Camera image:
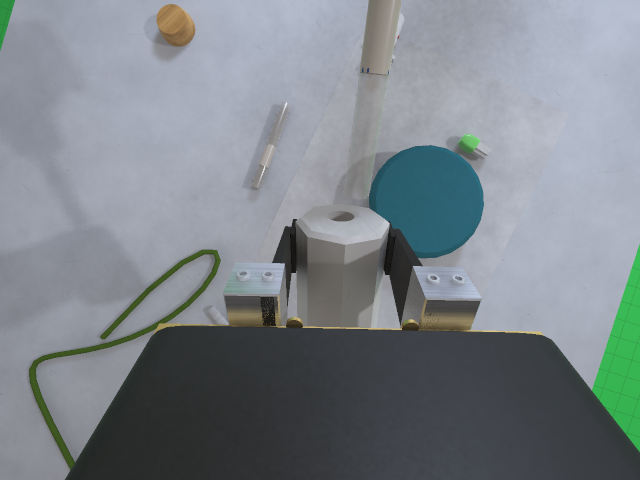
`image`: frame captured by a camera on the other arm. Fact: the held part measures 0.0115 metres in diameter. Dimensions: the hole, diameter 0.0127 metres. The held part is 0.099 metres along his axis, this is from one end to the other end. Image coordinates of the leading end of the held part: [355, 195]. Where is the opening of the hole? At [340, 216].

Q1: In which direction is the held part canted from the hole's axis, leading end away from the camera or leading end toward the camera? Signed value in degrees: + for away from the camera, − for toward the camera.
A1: -1
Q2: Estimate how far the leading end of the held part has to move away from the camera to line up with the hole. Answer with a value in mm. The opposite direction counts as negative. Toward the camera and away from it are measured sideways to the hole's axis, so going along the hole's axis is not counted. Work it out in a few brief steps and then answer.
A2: Leading end at [355, 195], hole at [340, 216]
Gap along the axis ≈ 9.5 mm
Pushed straight in, it lands at [354, 215]
Its miss has a component of 1.8 px away from the camera
Scale that way ≈ 0.82 px/mm
Offset = 1.8 / 0.82 = 2.2 mm
Answer: -2.2
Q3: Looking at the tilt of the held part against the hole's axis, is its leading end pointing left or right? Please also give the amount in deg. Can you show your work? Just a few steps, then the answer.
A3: Leading end at [355, 195]
50 mm back along its center line: [374, 72]
If it were straight, that would be at [364, 71]
The difference has a component of 9.7 px right
At about 2.62 px/mm, that's 9.7 / 2.62 = 3.7 mm
Its rear end leans asin(3.7 / 50) = 4° that way, so its leading end points left
Answer: Left, 4°
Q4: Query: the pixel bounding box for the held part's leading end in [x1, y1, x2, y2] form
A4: [344, 192, 367, 199]
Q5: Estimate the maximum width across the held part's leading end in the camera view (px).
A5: 23 px
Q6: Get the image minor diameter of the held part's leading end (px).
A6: 7 px
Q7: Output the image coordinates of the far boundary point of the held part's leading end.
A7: [355, 192]
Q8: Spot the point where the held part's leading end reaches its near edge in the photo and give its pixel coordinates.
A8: [355, 199]
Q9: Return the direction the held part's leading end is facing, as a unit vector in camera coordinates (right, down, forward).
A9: [-0.09, 0.89, 0.44]
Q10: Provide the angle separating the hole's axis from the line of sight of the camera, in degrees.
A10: 67°
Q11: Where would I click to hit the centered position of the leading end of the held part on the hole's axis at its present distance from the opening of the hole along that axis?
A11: [341, 196]
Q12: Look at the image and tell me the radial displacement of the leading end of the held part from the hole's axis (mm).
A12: 6.7 mm
